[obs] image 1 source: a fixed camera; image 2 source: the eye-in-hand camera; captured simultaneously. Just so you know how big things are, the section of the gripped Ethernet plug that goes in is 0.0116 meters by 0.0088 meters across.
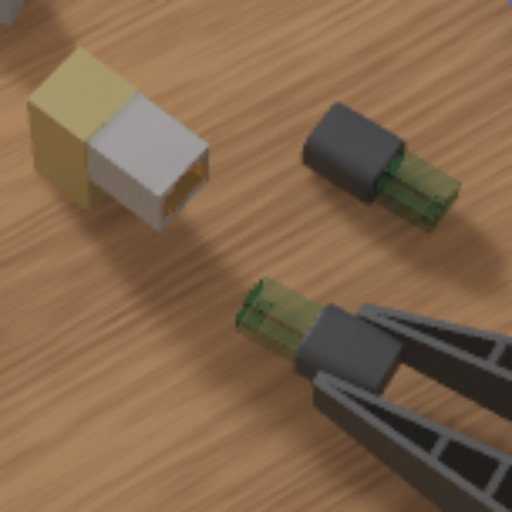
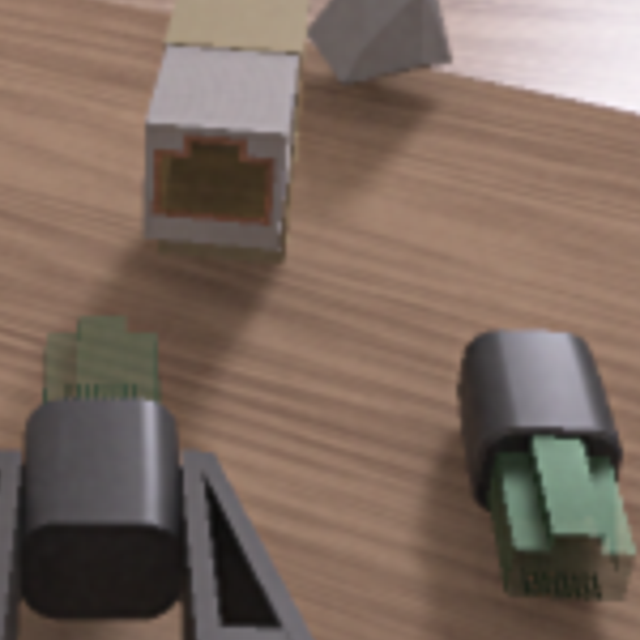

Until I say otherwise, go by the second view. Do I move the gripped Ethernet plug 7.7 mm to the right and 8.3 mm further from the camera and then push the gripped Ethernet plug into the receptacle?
No. That move goes the wrong way. Swing the gripped Ethernet plug's rear end 8.6 deg to the left and 2.1 deg further from the camera, pivoting on its tip. Shift the gripped Ethernet plug 7.7 mm to the right and 8.3 mm nearer to the camera. Then slide it straight in.
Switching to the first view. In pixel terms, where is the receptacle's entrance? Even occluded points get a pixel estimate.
(184, 189)
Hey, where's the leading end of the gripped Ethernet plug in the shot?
(249, 303)
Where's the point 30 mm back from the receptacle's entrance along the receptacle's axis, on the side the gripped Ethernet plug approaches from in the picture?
(295, 272)
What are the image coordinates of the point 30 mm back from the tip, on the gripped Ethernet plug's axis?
(374, 371)
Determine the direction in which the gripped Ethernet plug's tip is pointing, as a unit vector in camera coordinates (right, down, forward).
[-0.86, -0.47, 0.21]
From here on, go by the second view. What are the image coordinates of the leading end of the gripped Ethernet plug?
(101, 356)
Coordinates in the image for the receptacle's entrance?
(212, 187)
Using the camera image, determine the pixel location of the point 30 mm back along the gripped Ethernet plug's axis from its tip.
(100, 549)
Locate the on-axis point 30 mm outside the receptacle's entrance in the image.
(182, 337)
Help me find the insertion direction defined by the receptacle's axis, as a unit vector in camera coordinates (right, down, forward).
[0.16, -0.57, 0.80]
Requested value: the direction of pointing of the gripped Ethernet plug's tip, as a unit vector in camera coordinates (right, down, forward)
[0.01, -0.57, 0.82]
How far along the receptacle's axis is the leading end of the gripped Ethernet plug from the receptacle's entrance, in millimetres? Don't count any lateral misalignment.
25.3 mm
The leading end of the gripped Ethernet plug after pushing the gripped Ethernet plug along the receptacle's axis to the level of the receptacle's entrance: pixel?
(135, 230)
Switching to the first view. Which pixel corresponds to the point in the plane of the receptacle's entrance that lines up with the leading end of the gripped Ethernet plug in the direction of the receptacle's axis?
(156, 233)
